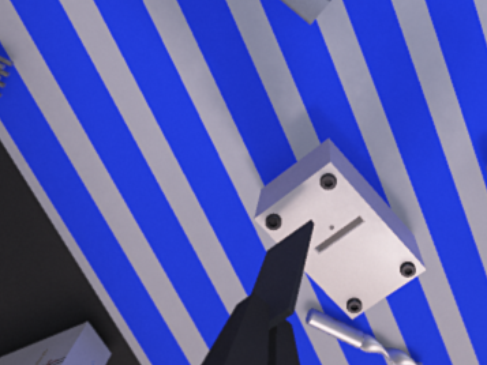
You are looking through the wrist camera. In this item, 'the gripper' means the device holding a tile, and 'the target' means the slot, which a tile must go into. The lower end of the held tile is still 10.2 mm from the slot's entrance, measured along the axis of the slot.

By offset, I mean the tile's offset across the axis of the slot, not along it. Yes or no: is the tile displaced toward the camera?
Yes

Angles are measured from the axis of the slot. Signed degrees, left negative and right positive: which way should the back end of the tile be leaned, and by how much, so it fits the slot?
+7°

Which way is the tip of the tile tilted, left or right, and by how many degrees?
Right, 7 degrees

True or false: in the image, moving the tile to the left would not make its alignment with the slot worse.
False

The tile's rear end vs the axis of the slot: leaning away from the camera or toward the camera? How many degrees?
1° toward
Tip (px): (290, 236)
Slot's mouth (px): (339, 235)
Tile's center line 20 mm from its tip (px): (279, 272)
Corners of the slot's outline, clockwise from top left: (314, 248), (359, 216), (363, 221), (319, 253)
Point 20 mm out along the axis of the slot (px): (341, 269)
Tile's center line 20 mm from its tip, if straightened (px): (287, 274)
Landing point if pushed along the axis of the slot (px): (292, 220)
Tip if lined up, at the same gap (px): (340, 251)
